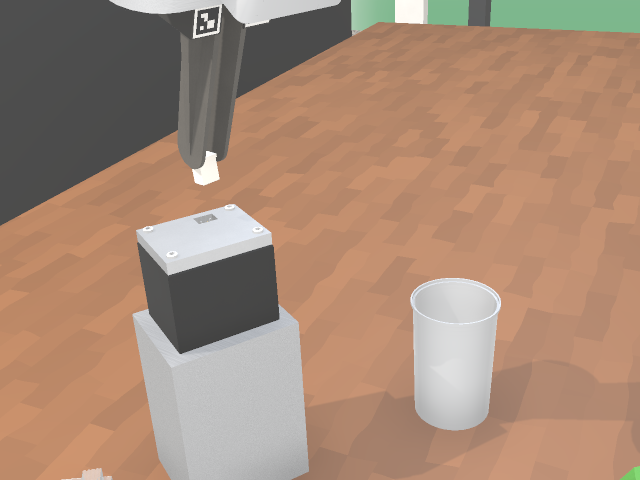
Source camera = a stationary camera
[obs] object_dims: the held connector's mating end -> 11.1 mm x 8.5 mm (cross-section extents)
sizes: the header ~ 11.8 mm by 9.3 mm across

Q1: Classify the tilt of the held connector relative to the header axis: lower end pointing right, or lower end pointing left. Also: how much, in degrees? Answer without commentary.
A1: Right, 4°

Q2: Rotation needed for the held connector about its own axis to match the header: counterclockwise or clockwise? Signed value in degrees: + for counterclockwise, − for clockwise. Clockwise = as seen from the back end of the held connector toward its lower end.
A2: -13

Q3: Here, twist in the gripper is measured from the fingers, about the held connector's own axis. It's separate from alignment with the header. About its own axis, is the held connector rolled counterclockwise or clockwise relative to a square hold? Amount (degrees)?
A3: 0°

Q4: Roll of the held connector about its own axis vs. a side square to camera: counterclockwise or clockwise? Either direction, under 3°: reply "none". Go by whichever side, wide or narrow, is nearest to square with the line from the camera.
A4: Counterclockwise

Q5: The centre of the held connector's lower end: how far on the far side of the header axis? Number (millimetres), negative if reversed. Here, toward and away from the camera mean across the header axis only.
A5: -4.6

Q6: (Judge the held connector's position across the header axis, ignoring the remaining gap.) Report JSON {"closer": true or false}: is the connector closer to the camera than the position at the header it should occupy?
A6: {"closer": true}

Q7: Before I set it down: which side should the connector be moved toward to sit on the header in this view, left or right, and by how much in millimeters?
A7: Left, 3.6 millimeters

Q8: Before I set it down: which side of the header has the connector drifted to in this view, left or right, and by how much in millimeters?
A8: Right, 3.6 millimeters

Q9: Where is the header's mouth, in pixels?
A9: (205, 218)

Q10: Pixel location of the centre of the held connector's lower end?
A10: (207, 181)

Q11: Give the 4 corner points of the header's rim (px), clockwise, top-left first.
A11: (193, 218), (211, 213), (218, 219), (199, 224)

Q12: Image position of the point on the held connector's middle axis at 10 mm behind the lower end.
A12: (204, 164)

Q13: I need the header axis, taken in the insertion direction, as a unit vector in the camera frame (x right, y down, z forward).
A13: [0.05, 0.89, 0.45]

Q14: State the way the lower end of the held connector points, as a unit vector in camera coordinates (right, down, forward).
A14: [0.12, 0.90, 0.41]

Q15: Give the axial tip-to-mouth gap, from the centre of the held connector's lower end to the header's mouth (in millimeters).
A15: 24.8 mm

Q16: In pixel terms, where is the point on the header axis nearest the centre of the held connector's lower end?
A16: (200, 179)

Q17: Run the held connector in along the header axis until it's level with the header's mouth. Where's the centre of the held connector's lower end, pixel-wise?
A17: (212, 221)

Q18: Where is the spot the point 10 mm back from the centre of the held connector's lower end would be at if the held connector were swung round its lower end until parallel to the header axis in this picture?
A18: (205, 164)
